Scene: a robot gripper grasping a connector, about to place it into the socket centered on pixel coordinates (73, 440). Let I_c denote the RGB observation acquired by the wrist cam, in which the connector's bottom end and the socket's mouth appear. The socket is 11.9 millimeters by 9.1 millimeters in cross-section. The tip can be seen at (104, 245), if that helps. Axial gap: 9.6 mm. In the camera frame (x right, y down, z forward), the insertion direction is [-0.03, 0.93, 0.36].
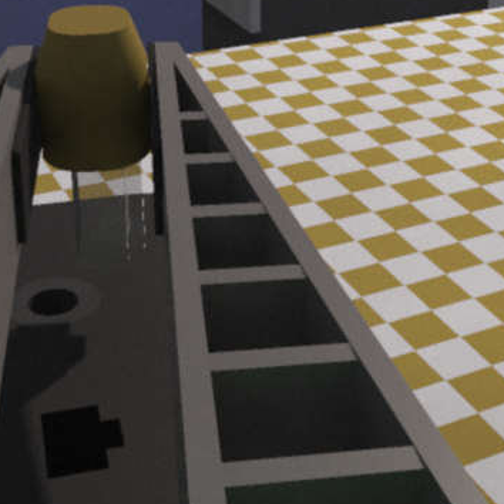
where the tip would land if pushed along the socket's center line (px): (107, 304)
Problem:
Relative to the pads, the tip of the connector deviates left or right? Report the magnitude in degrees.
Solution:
right, 1 degree
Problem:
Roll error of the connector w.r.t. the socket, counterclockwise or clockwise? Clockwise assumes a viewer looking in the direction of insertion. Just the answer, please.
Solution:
clockwise
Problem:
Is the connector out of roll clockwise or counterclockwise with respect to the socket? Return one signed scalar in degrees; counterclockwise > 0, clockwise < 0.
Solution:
-8
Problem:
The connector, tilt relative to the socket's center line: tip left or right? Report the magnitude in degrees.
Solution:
right, 1 degree
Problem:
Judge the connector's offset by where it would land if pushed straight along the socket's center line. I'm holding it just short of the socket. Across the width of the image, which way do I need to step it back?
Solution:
To the left.
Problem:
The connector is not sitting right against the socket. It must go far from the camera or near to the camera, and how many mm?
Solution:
Near to the camera, by 28 mm.
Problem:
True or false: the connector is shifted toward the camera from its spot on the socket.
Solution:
False
